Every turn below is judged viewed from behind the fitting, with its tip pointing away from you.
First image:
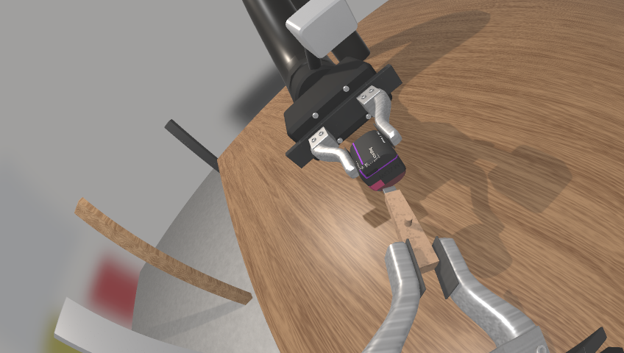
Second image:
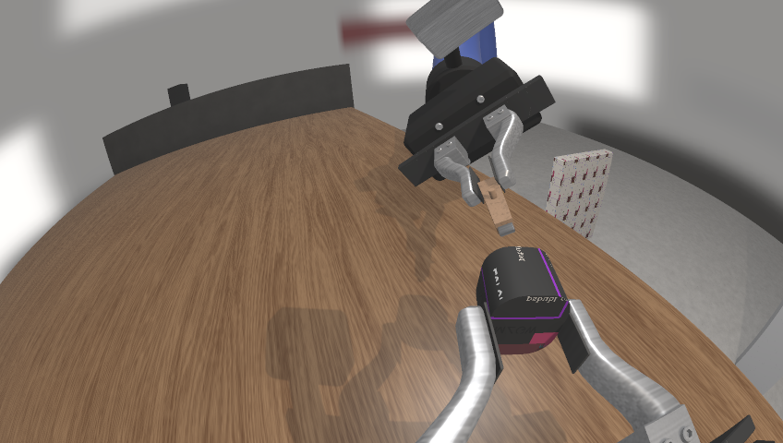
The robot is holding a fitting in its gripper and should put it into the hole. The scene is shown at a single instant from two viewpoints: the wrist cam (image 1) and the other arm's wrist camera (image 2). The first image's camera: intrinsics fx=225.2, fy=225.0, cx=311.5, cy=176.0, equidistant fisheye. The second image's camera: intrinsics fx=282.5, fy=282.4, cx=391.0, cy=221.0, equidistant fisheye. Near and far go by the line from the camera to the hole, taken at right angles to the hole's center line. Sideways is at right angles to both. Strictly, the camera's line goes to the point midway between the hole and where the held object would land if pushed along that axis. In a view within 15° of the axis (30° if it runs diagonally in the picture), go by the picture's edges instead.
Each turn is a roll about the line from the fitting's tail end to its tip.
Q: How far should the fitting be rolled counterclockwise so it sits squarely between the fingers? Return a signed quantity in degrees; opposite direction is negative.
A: -12
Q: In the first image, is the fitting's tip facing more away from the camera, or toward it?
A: Away
